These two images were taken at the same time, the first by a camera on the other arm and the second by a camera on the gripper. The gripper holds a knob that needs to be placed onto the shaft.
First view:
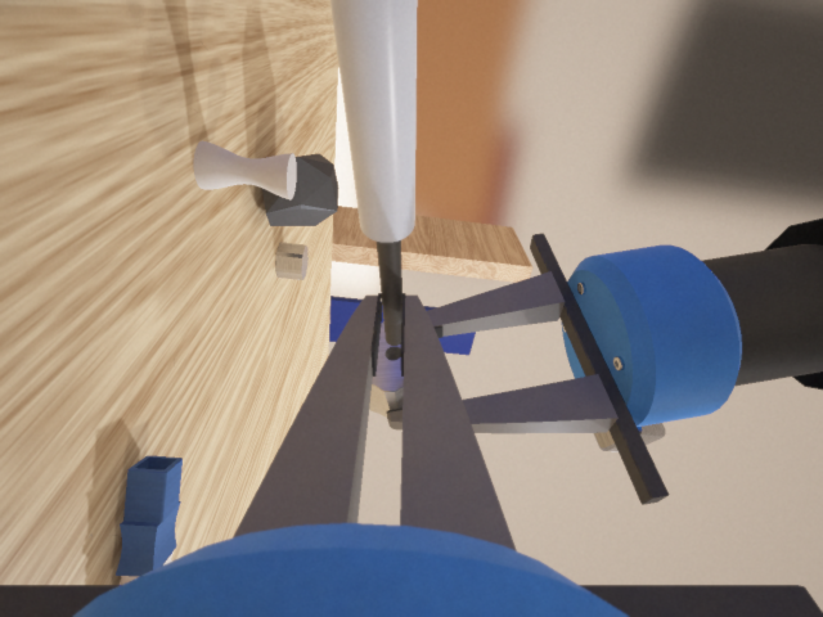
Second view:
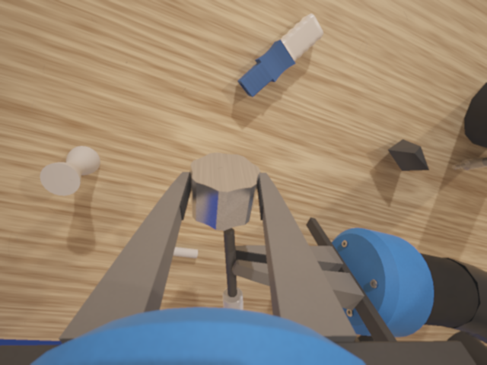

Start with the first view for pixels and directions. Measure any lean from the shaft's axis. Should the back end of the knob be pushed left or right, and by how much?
Left, 6°

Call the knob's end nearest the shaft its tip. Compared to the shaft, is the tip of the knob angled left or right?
Left.

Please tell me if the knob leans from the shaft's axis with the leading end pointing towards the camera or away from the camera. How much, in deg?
Away, 7 degrees

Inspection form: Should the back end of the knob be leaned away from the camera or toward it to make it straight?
The back end should be leaned 7° away from the camera.

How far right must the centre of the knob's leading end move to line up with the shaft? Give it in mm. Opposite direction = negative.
1

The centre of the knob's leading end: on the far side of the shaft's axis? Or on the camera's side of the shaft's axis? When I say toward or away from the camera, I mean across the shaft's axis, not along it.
Far side

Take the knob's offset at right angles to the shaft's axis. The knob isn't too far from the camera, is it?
Yes, it is.
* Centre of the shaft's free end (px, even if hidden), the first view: [394, 339]
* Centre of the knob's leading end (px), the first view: [393, 353]
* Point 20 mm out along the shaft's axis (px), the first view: [396, 367]
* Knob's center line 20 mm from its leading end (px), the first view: [401, 382]
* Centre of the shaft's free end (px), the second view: [228, 229]
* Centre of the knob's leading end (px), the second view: [222, 207]
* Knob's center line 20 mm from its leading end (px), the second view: [225, 174]
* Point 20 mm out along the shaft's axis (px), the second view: [227, 197]
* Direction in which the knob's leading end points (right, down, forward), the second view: [-0.12, 0.81, 0.58]
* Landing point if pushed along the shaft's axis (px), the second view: [223, 229]
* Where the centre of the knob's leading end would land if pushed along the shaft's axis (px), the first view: [392, 332]

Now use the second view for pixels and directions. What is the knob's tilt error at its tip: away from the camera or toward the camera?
The tip is off by 6° away from the camera.

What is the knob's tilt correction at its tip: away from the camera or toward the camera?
The tip needs 6° toward the camera.

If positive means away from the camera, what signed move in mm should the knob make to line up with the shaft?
-1 mm

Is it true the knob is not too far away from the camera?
No
